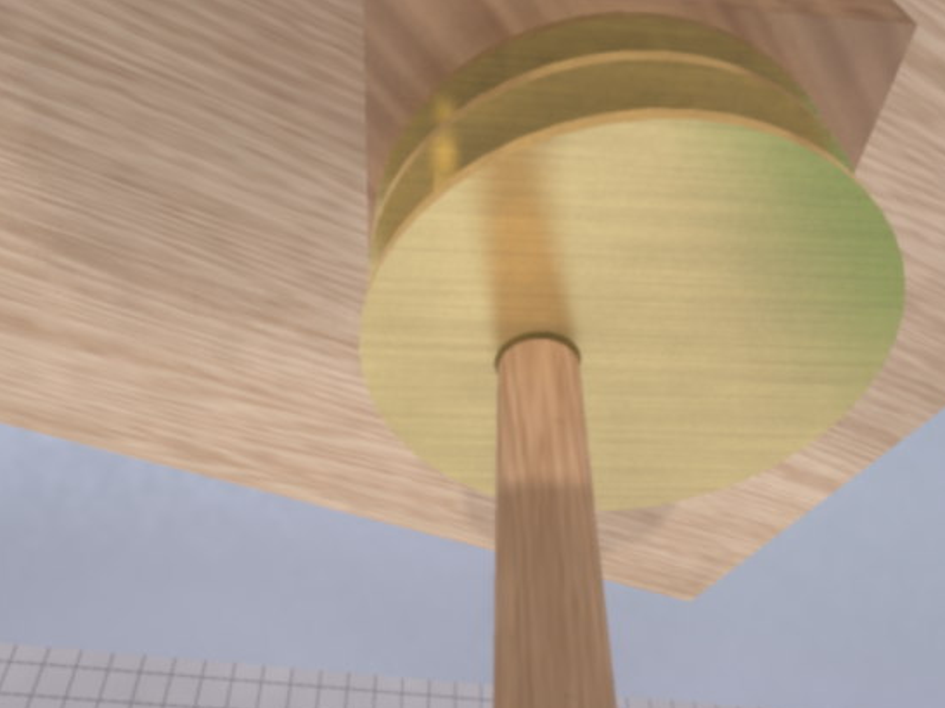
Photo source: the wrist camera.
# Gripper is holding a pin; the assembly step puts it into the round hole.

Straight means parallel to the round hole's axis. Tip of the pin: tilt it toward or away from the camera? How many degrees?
Toward, 6°
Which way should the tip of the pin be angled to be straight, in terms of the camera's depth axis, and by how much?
Toward the camera, 6°
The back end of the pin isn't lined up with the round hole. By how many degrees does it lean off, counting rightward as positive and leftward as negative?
-2°
